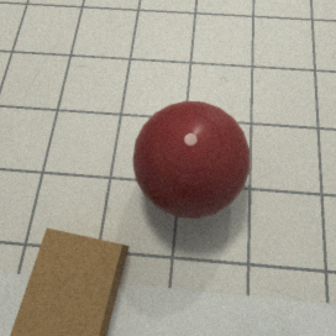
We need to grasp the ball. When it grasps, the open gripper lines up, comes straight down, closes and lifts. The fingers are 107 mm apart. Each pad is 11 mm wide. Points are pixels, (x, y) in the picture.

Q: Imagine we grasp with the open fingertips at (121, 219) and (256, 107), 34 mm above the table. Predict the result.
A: It's held firmly, and lifts cleanly.
